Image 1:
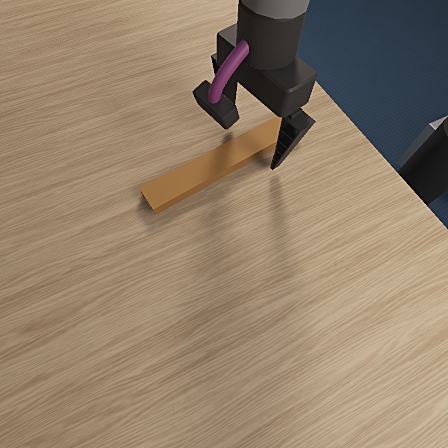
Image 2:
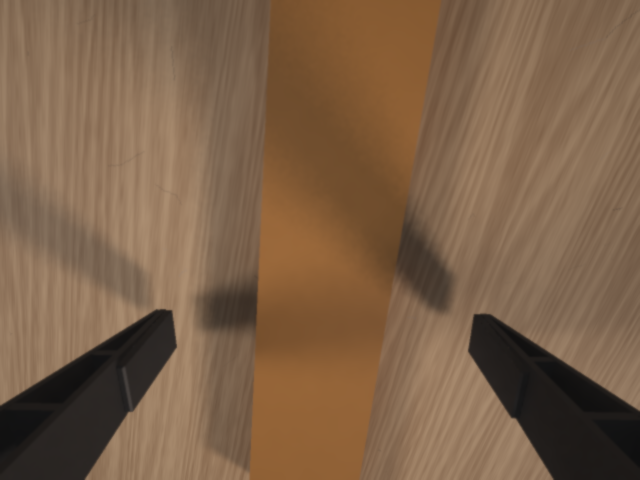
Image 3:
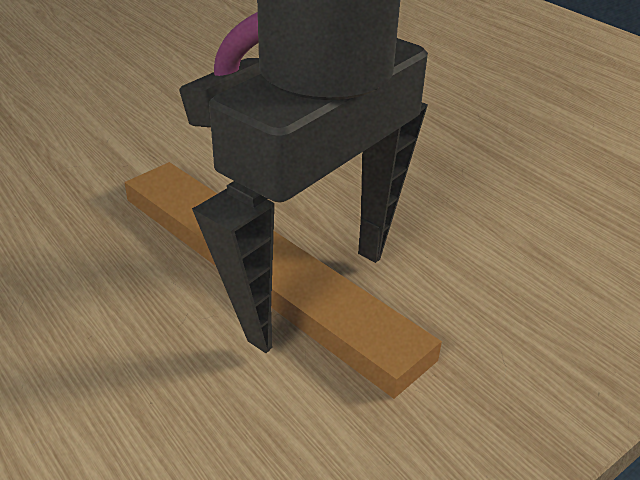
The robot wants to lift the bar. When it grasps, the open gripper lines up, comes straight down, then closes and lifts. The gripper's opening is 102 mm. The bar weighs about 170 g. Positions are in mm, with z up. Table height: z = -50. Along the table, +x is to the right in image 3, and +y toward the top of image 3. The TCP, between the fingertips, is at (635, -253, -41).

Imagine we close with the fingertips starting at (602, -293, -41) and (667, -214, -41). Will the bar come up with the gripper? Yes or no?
Yes
